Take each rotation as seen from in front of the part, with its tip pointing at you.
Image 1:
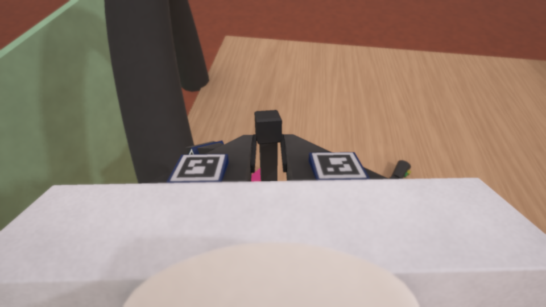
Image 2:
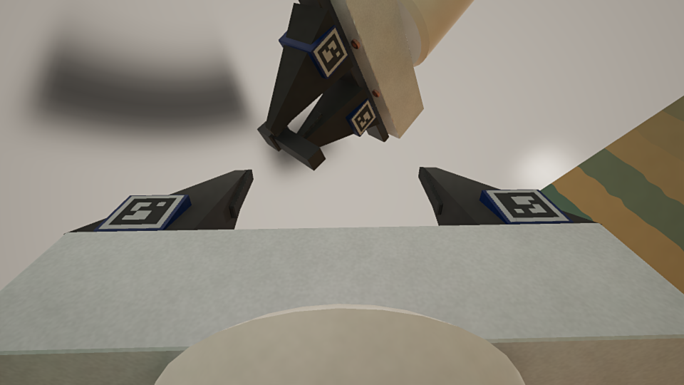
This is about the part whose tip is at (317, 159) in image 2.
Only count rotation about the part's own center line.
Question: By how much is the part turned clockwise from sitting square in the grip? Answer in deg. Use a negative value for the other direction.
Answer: 8
